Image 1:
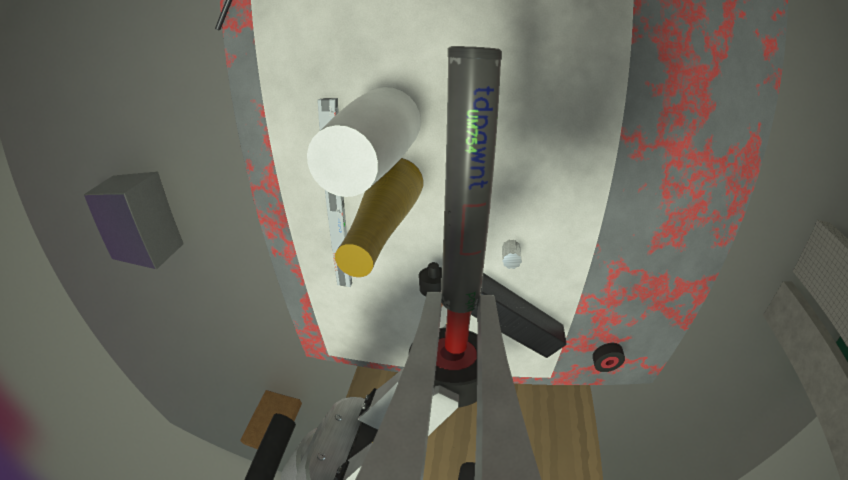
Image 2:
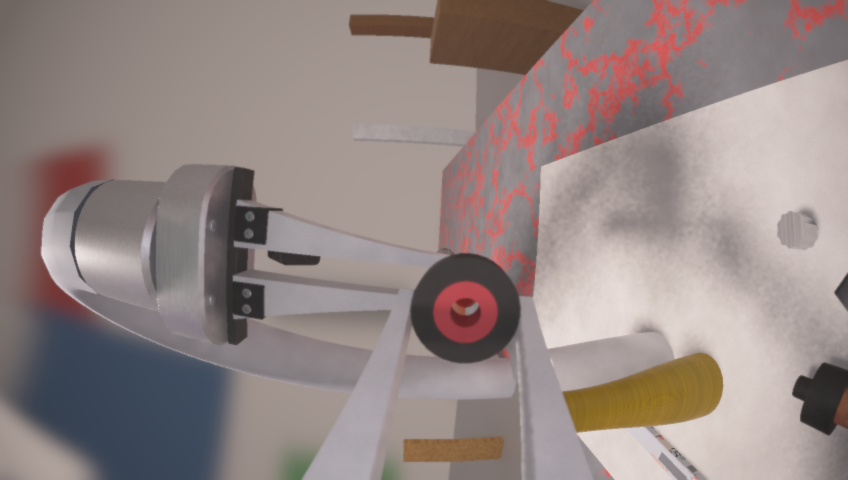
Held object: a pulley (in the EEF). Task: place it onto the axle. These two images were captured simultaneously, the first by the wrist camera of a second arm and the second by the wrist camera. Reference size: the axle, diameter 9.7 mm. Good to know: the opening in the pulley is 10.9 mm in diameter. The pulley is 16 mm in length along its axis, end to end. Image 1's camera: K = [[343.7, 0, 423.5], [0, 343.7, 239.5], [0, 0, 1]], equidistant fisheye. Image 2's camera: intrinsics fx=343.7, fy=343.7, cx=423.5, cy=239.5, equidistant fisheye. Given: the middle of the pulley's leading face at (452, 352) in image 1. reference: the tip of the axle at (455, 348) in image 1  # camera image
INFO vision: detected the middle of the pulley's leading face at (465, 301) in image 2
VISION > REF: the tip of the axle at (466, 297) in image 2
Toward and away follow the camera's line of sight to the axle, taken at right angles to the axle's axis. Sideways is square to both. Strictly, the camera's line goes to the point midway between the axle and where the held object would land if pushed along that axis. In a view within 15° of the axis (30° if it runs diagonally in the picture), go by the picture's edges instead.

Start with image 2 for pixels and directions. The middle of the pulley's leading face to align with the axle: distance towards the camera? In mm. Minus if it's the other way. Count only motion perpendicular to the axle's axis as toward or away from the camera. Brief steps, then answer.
Image 2: leading end at (465, 301), axle at (466, 297)
Image 1: leading end at (452, 352), axle at (455, 348)
Let g be the gap along the axis, d the offset away from image 2's camera, and s the offset to the right in image 2
s ≈ -1.2 mm
In image 2 it looks 1.3 mm out along the axis: 0.28 g + 0.96 d + 0.02 s = 1.3
In image 1 it looks 2.1 mm out along the axis: 0.66 g - 0.4 d - 0.63 s = 2.1
Solving: g = 2.4 mm, d = 0.7 mm
So: 0.7
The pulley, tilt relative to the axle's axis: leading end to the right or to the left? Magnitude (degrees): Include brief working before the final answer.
Leading end at (465, 301)
10 mm back along its center line: (465, 308)
If it were straight, that would be at (468, 308)
The difference has a component of 3.0 px to the left
At about 2.76 px/mm, that's 3.0 / 2.76 = 1.1 mm
Its rear end leans asin(1.1 / 10) = 6° that way, so its leading end points to the right
So: Right, 6°
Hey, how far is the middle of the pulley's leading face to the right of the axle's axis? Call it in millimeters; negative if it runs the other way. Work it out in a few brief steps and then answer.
Leading end at (465, 301), axle at (466, 297)
Gap along the axis ≈ 2.5 mm
Pushed straight on, it lands at (464, 300)
Its miss has a component of 3.1 px to the left
Scale that way ≈ 2.52 px/mm
Offset = 3.1 / 2.52 = 1.2 mm
So: -1.2
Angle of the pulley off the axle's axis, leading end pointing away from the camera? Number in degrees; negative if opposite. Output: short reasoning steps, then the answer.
Leading end at (465, 301)
10 mm back along its center line: (465, 308)
If it were straight, that would be at (468, 308)
The difference has a component of 1.7 px nearer to the camera
At about 2.6 px/mm, that's 1.7 / 2.6 = 0.7 mm
Its rear end leans asin(0.7 / 10) = 4° that way, so its leading end points further from the camera
So: 4
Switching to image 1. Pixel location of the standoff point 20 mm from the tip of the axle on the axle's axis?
(452, 375)
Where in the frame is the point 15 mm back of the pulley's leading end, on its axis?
(450, 375)
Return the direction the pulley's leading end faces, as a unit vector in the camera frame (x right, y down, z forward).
[0.02, -0.92, -0.40]
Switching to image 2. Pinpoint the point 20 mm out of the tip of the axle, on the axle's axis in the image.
(474, 311)
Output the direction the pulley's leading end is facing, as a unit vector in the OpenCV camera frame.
[0.11, -0.07, 0.99]
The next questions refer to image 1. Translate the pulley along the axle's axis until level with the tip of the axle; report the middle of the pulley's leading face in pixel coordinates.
(452, 349)
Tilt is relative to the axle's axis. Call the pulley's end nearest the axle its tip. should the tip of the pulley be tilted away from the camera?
no
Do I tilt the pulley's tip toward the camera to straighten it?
Yes.
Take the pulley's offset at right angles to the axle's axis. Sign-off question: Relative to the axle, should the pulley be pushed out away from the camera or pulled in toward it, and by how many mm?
Out away from the camera, 0.6 mm
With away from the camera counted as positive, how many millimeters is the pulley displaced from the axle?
-0.6 mm
